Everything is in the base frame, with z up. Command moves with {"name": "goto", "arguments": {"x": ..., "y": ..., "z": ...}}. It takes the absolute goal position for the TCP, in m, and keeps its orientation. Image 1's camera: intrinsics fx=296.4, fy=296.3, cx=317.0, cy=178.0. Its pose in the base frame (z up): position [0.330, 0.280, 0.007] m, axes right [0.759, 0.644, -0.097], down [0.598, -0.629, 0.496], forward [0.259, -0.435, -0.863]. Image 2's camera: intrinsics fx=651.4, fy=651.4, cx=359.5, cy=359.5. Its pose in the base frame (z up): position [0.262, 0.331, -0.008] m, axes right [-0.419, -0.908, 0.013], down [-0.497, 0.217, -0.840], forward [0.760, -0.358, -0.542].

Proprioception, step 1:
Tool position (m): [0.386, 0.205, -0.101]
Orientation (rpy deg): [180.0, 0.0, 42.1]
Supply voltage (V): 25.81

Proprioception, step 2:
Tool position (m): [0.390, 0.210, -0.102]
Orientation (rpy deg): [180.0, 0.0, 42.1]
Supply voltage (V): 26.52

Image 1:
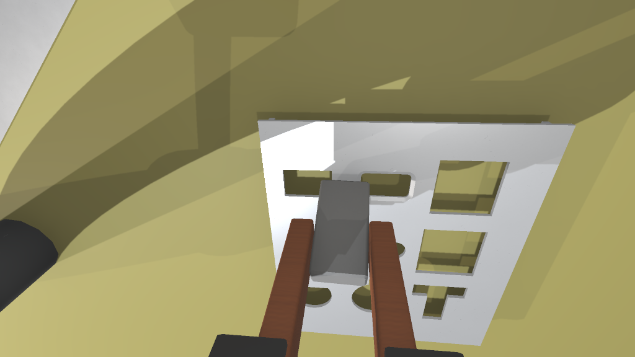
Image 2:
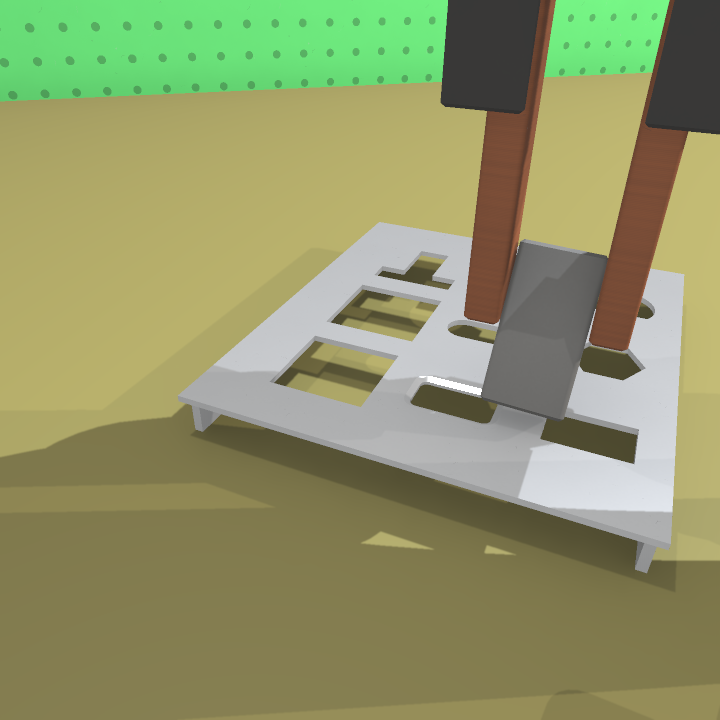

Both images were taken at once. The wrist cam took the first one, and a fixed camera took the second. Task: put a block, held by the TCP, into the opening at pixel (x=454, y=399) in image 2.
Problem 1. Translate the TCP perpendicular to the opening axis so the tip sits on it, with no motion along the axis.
{"name": "goto", "arguments": {"x": 0.407, "y": 0.223, "z": -0.102}}
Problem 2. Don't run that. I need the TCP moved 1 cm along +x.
{"name": "goto", "arguments": {"x": 0.400, "y": 0.210, "z": -0.102}}
